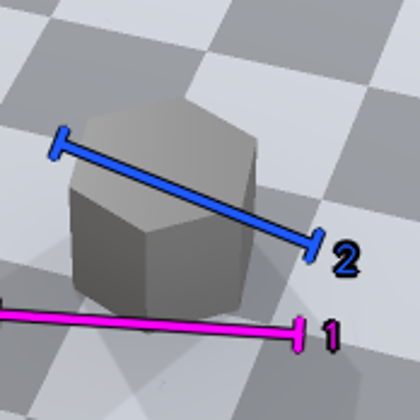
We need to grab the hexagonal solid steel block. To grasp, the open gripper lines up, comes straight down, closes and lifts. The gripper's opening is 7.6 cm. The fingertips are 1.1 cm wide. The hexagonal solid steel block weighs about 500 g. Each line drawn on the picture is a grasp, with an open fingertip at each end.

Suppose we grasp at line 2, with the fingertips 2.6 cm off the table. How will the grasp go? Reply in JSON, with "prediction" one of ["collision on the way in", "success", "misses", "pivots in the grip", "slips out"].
{"prediction": "success"}
